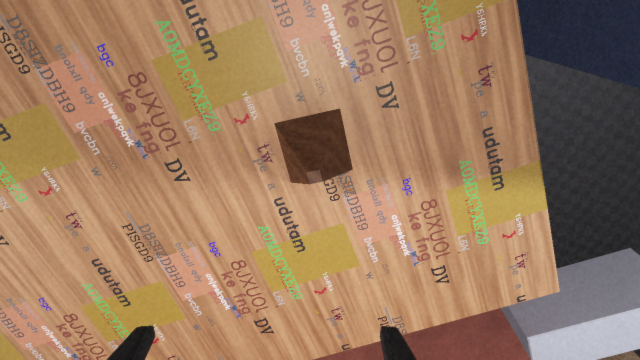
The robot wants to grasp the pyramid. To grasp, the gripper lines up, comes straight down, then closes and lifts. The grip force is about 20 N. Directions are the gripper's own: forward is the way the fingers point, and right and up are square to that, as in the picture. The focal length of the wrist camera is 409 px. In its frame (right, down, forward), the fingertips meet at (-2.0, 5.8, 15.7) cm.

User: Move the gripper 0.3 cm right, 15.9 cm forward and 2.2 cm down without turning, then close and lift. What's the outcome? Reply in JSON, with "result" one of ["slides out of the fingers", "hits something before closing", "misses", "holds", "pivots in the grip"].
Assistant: {"result": "misses"}
